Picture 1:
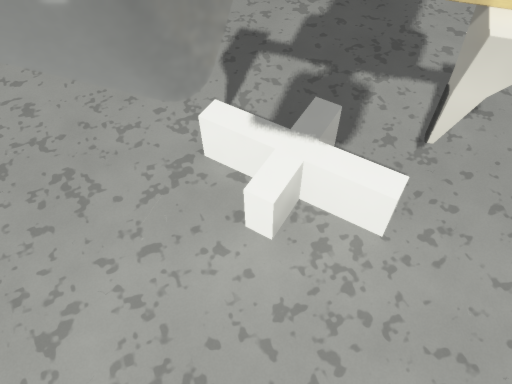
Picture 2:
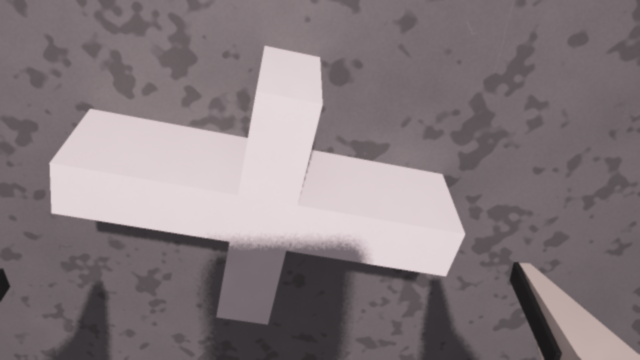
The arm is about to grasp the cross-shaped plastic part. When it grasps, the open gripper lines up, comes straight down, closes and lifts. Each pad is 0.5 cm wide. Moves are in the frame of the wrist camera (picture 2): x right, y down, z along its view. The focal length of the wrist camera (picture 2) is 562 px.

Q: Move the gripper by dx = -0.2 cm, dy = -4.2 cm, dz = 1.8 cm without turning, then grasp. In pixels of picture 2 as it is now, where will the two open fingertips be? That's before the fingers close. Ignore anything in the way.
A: (43, 79) and (477, 76)

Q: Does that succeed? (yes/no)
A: yes

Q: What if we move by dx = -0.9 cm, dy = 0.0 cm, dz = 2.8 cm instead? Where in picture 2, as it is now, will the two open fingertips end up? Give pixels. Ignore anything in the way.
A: (32, 257) and (434, 252)
